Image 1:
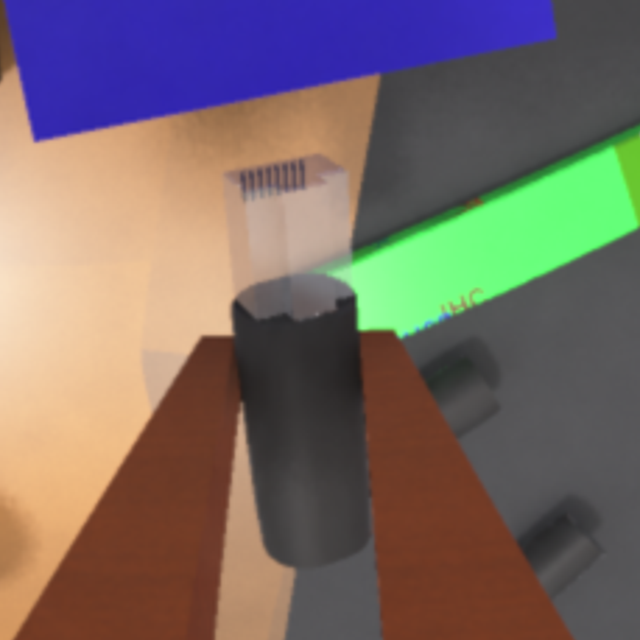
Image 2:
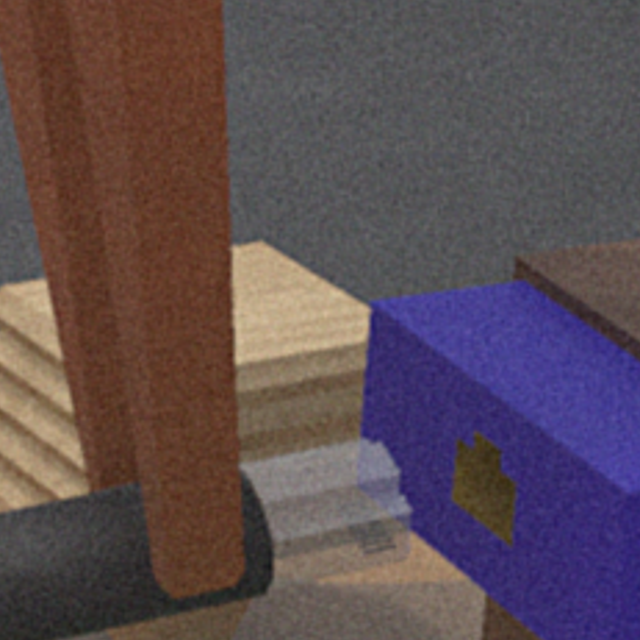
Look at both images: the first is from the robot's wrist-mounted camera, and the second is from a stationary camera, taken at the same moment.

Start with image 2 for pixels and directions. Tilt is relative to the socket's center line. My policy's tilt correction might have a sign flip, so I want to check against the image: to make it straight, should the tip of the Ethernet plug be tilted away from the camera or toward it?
The tip should be tilted away from the camera.
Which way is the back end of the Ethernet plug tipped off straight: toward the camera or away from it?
The back end is tipped away from the camera.
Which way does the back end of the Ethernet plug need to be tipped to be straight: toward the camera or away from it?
The back end needs to be tipped toward the camera.
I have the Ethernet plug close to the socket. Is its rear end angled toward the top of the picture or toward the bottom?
Bottom
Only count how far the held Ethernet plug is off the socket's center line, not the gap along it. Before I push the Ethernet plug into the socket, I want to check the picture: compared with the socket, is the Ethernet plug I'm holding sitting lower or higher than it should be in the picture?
higher
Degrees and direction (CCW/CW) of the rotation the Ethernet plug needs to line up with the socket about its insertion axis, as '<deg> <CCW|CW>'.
16 CCW
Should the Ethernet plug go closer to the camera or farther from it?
Closer
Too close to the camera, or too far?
Too far.
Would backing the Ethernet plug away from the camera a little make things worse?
Yes
